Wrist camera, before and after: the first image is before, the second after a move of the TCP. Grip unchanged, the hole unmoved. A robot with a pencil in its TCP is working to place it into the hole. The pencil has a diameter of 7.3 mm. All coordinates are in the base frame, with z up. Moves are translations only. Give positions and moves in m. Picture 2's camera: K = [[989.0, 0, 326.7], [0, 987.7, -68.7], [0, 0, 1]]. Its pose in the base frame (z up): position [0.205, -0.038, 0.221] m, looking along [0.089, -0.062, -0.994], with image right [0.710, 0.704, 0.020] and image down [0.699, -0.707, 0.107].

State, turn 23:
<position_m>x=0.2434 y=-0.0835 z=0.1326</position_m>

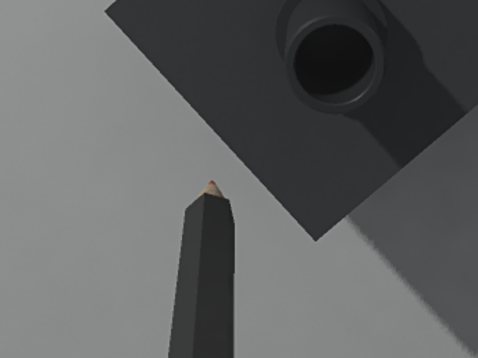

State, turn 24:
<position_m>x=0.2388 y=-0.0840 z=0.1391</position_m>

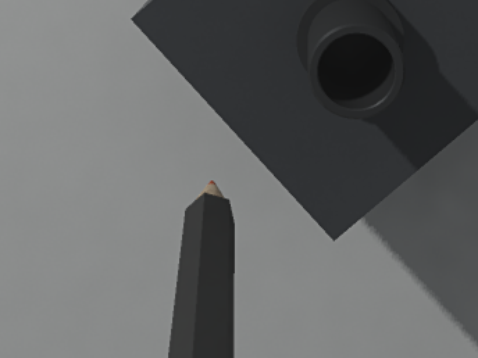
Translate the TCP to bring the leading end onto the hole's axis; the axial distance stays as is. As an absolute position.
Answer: x=0.2438 y=-0.0570 z=0.1391
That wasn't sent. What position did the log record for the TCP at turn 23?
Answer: x=0.2434 y=-0.0835 z=0.1326
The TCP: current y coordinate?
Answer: -0.0840
